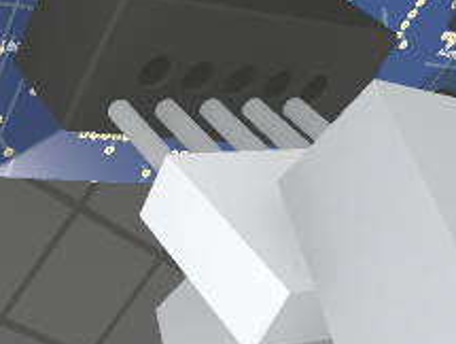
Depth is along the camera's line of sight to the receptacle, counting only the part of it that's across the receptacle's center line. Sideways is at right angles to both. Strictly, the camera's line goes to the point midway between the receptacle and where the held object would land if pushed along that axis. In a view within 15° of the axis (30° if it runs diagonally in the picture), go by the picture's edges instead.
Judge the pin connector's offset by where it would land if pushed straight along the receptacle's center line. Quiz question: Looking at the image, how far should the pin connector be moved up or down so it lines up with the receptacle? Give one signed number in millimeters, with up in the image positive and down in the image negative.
+3.6 mm
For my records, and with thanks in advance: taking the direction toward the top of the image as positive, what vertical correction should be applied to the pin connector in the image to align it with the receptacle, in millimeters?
+3.6 mm
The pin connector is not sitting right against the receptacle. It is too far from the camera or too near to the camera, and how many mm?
Too near to the camera, by 2.0 mm.
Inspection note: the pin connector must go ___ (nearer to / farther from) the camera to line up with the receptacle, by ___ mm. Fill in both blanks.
Farther from, 2.0 mm
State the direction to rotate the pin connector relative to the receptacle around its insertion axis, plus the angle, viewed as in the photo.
clockwise, 6°
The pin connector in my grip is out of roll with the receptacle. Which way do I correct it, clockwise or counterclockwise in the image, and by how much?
Clockwise, by 6°.
